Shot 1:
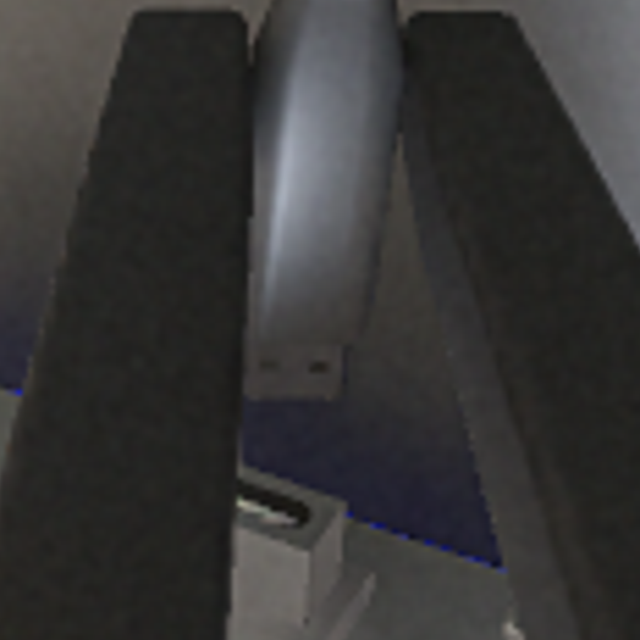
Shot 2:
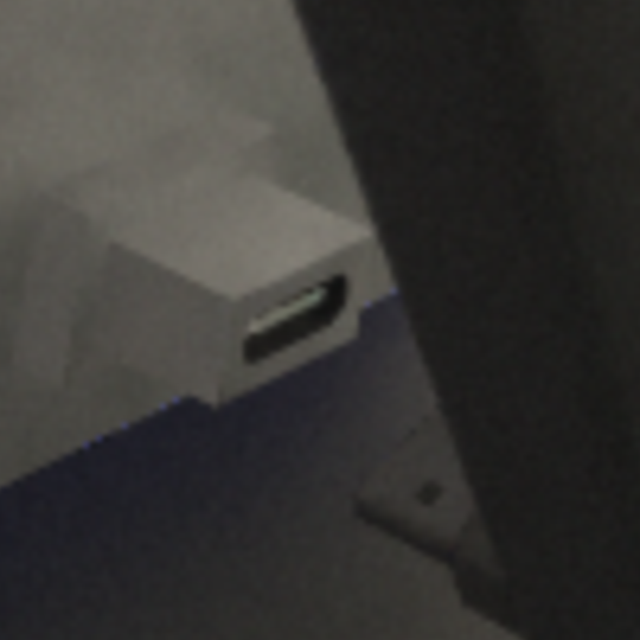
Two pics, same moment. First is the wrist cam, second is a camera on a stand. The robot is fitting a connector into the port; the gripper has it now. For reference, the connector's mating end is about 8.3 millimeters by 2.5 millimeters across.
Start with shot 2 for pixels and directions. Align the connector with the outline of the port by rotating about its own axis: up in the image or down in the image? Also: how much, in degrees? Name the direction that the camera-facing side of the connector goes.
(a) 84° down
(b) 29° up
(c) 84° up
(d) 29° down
b

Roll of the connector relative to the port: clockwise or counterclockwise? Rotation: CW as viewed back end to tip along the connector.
Counterclockwise

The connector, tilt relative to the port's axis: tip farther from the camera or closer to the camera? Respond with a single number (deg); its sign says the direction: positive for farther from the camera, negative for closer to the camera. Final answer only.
3

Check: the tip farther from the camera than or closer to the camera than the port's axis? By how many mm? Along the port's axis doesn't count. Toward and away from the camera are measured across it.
Farther, 2.3 mm

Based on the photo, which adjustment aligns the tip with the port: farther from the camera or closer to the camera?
Closer

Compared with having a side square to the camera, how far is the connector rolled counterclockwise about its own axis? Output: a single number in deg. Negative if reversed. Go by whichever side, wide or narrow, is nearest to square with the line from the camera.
-28
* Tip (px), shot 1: [289, 389]
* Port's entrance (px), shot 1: [255, 500]
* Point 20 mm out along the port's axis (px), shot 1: [266, 286]
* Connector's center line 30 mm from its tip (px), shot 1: [332, 39]
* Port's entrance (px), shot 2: [296, 318]
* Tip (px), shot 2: [402, 456]
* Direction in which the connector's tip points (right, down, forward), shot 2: [-0.63, -0.40, 0.67]
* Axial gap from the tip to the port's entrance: 7.7 mm
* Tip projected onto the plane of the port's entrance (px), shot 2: [280, 395]
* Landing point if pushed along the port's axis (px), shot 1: [284, 466]

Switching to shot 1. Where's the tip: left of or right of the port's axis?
Right

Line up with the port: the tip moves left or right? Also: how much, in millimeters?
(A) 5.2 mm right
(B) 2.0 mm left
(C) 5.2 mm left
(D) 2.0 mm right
B
